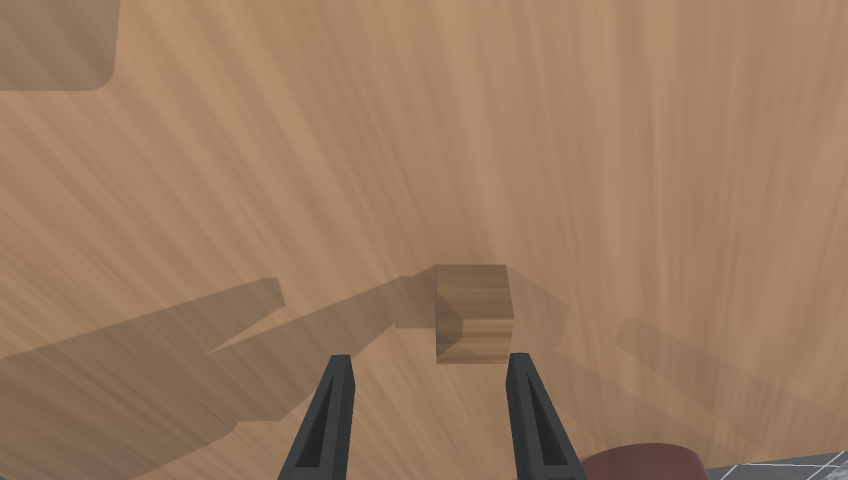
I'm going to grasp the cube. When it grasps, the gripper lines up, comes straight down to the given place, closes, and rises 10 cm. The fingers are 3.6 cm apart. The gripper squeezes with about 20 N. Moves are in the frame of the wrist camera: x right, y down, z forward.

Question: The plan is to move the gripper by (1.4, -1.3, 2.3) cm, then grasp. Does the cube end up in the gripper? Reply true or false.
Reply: true
